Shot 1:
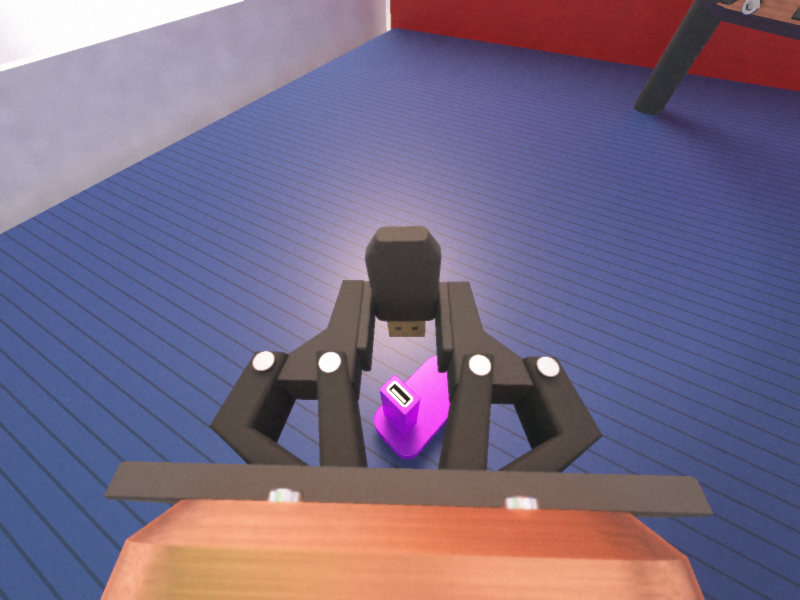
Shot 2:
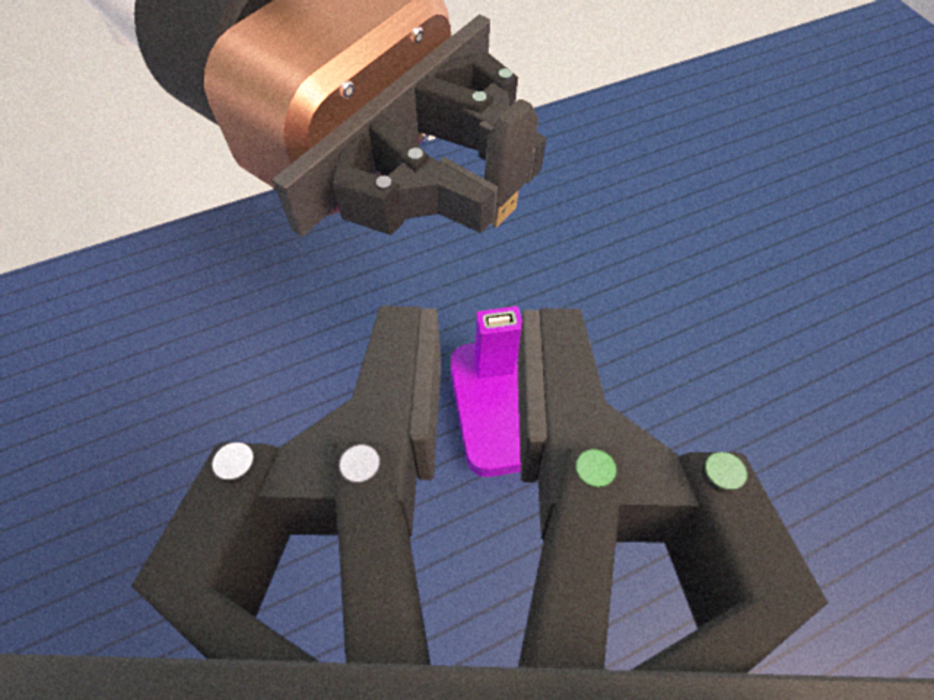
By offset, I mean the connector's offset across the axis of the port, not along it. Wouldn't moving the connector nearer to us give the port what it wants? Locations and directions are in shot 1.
No
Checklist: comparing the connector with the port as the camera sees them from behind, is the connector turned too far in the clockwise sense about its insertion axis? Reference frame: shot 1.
No
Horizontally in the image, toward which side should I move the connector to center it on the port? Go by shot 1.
The left.
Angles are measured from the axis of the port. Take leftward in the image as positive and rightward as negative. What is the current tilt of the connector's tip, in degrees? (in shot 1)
-2°
